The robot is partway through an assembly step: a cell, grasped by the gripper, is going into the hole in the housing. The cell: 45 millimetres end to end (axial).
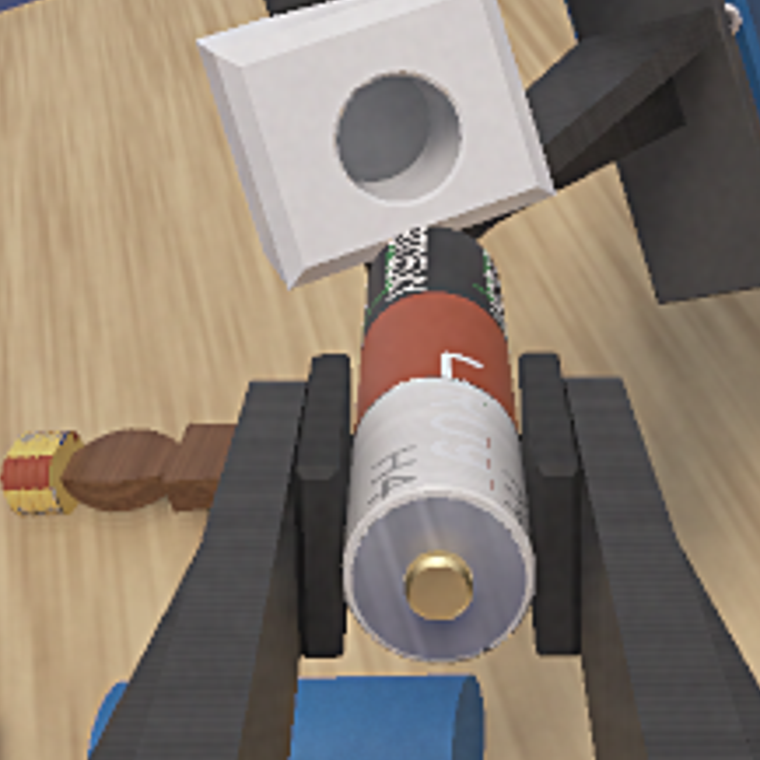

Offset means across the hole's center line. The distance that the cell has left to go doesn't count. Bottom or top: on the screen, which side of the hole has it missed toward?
bottom

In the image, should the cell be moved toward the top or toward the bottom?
Top

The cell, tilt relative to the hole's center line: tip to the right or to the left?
right

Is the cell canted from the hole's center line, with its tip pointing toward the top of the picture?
yes

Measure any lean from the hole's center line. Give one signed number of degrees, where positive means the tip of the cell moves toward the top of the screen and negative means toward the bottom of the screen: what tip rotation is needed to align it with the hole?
-9.2
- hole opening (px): (400, 138)
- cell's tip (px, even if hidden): (433, 288)
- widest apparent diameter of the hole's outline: 128 px
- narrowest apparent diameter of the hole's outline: 123 px
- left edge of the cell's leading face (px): (369, 285)
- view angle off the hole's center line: 13.0°
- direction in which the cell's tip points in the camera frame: [0.03, -0.18, 0.98]
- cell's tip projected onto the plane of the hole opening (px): (381, 241)
